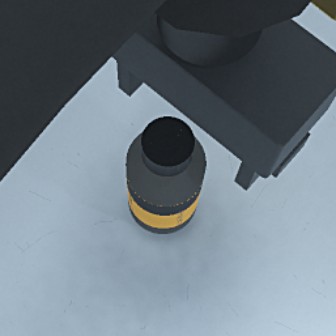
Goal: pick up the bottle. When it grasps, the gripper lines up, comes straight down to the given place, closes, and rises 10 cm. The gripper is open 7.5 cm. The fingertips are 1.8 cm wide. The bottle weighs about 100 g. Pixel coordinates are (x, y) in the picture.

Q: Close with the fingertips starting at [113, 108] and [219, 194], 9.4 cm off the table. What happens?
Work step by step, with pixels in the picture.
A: Way in: clear.
The fingers overlap it by 1.2 cm from their tips.
Width at the pads: 2.7 cm
Once gripped, the pads press on it head-on.
Weight: about 100 g
Center of mass: [164, 178], 0.1 cm horizontally from the middle of where it's gripped
The pads can hold that.
Answer: It's held firmly, and lifts cleanly.
